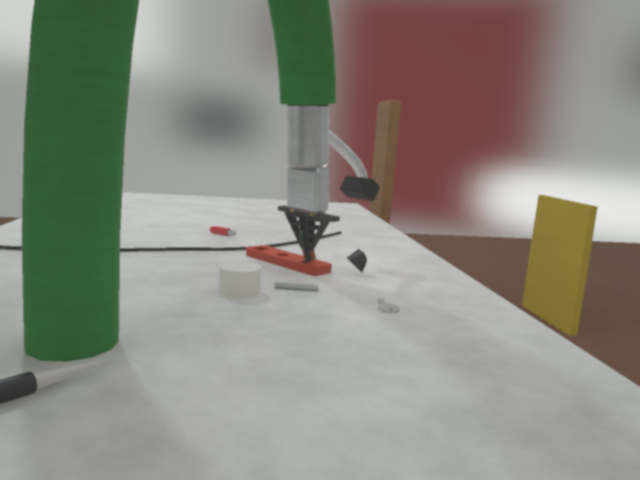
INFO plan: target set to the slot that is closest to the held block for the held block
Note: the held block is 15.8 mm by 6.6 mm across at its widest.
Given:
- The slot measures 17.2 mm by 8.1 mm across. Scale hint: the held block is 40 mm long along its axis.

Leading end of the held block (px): [310, 260]
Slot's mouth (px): [306, 261]
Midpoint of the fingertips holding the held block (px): [307, 249]
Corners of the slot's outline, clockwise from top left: [299, 261], [308, 259], [313, 261], [304, 262]
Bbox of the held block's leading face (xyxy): [304, 258, 316, 262]
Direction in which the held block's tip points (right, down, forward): [0.21, 0.96, 0.18]
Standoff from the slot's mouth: 2 mm
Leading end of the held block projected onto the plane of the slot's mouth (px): [310, 262]
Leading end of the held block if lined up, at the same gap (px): [306, 259]
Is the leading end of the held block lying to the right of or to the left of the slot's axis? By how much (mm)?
Right, 5 mm
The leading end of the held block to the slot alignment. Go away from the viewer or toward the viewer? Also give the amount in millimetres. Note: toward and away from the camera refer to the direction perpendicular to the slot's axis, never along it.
Can't tell exactly from this view: probably between 17 mm toward and 6 mm away. A closer look or another angle would help.
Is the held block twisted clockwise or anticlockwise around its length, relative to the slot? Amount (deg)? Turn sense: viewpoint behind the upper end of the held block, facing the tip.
Can't tell exactly from this view: somewhere between 12° clockwise and 26° anticlockwise. I'd look again from closer, or from another side.
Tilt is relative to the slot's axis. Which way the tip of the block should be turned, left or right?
It should be turned to the left.
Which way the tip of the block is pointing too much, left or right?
It points too much to the right.
